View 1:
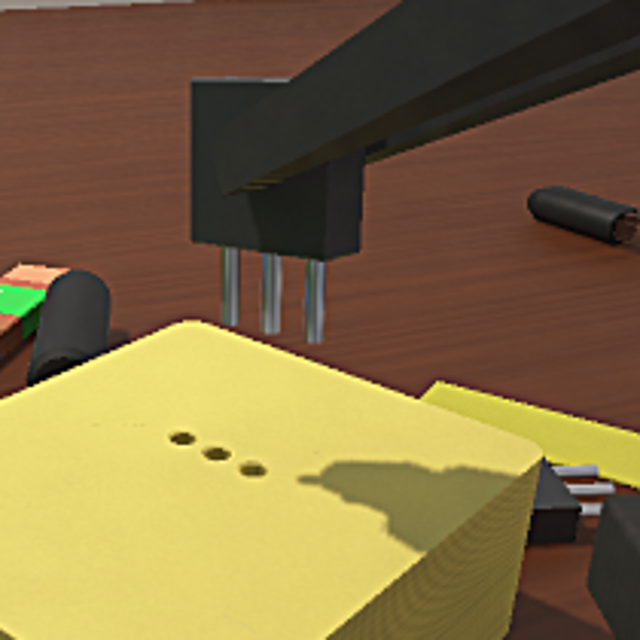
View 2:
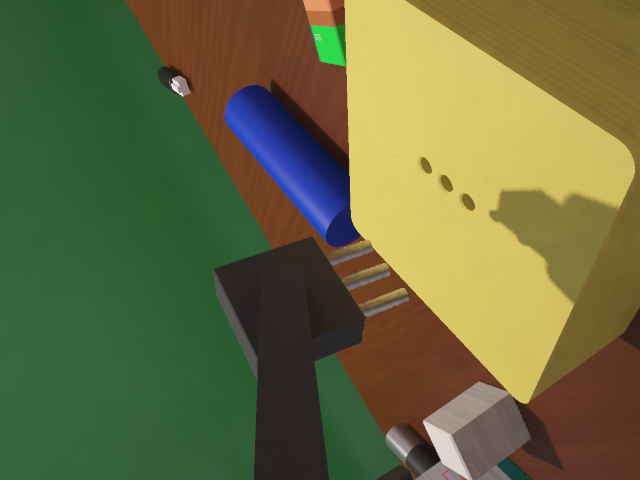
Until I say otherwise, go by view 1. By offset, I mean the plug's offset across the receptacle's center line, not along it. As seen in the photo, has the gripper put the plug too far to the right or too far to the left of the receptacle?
It has put it too far to the right.
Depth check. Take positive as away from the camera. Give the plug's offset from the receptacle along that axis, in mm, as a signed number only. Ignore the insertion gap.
-8.7
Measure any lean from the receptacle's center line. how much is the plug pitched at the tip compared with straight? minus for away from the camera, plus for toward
+10°
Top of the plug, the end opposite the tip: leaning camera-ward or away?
Away
